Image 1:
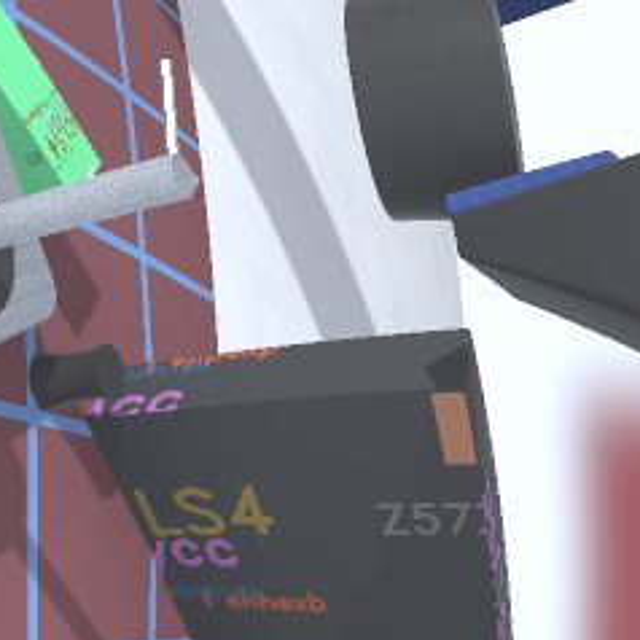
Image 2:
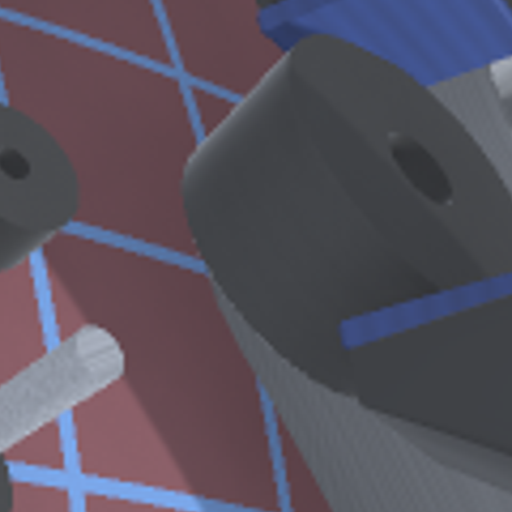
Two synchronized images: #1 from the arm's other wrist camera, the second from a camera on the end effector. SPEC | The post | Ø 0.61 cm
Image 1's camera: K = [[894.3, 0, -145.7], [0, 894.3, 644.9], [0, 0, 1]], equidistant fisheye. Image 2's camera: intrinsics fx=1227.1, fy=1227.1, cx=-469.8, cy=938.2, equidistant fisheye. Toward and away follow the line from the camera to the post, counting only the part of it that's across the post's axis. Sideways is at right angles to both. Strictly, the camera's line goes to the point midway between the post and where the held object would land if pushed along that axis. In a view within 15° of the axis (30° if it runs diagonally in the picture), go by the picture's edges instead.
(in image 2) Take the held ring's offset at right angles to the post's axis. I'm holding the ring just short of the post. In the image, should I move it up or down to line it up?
up

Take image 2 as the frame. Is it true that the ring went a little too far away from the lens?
Yes

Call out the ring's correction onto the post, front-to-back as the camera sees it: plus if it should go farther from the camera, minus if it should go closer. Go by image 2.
-1.1 mm

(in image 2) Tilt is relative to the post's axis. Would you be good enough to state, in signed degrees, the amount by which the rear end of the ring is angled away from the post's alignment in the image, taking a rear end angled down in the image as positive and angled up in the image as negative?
-7°
